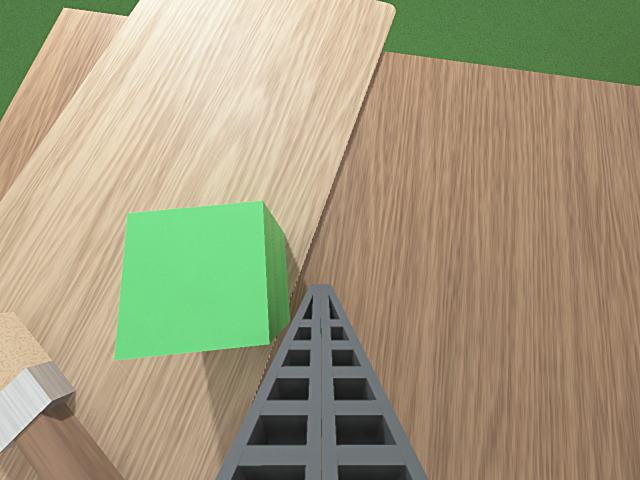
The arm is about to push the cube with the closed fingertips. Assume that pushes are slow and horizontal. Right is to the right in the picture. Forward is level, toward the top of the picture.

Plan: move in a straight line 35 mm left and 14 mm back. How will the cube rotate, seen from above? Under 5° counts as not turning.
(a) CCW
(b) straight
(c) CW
c

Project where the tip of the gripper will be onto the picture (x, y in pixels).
(250, 322)

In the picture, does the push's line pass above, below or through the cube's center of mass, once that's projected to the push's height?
Below it
